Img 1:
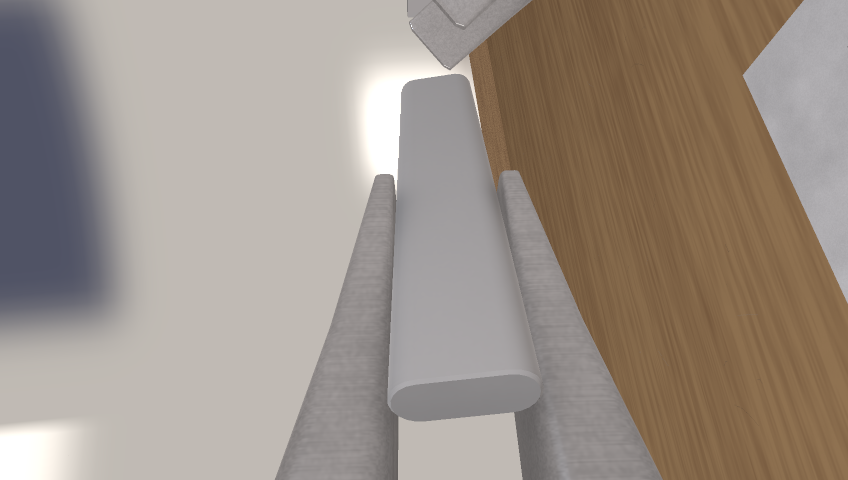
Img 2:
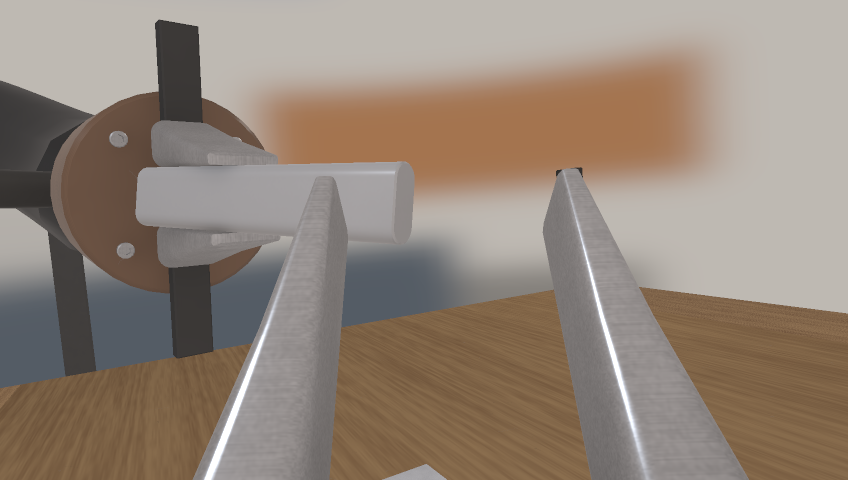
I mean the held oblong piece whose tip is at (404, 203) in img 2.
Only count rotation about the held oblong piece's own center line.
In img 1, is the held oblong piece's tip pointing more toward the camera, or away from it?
Away
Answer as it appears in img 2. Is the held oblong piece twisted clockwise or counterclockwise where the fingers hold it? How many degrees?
7° clockwise
